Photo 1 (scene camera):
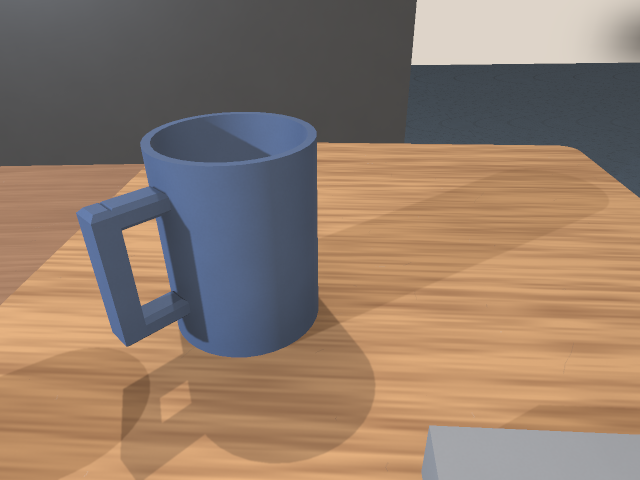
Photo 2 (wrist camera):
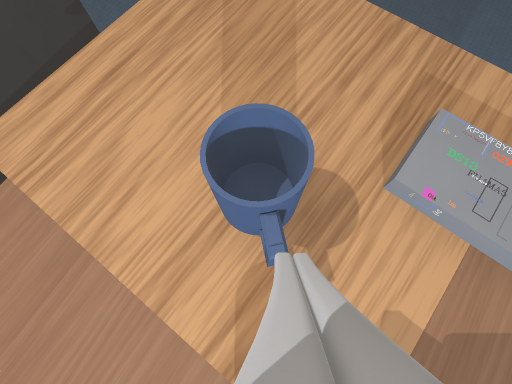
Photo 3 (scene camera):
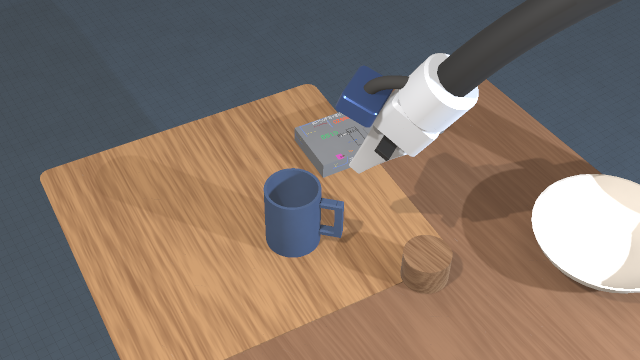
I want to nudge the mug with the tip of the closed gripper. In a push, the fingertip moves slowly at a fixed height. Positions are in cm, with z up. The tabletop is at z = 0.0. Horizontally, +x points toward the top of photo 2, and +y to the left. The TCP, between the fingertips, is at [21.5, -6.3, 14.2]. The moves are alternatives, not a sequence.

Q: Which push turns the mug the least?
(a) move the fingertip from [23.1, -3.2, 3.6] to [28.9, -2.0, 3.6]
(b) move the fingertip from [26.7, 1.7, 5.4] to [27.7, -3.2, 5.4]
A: (b)

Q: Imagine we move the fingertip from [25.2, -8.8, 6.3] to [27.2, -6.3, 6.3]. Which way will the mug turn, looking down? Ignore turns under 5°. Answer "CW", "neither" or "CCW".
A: neither

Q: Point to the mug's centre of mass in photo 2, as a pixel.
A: [259, 189]
